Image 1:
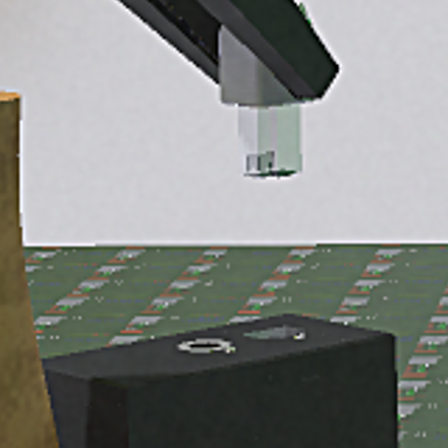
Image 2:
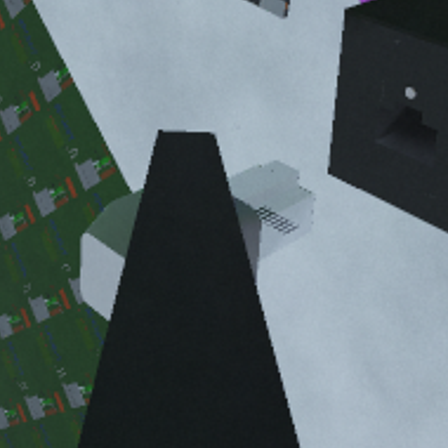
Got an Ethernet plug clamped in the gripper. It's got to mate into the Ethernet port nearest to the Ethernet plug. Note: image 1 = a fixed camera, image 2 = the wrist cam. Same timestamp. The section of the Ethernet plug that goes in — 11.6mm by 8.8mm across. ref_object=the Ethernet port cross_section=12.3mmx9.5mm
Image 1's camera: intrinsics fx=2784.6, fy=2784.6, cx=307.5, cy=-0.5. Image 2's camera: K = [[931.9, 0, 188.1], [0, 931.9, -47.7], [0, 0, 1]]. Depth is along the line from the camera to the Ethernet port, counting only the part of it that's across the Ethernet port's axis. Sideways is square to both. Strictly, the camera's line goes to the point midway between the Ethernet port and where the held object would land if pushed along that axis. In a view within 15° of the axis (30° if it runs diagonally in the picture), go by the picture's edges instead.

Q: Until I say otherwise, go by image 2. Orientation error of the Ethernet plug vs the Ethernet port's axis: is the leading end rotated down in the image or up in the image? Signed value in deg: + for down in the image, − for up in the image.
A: 0
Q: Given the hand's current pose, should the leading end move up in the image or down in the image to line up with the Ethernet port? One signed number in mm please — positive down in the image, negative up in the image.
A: +0.2
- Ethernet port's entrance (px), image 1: [274, 332]
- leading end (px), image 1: [270, 173]
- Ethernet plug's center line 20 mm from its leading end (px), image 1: [268, 78]
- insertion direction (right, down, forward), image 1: [0.03, 1.00, 0.07]
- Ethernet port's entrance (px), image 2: [405, 136]
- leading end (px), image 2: [285, 196]
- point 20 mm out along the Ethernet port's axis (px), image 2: [338, 170]
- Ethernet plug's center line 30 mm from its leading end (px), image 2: [142, 269]
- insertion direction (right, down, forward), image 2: [0.72, -0.16, 0.68]
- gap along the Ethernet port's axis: 33.6 mm
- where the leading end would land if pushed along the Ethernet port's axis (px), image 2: [404, 135]
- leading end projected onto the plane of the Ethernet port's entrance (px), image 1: [275, 332]
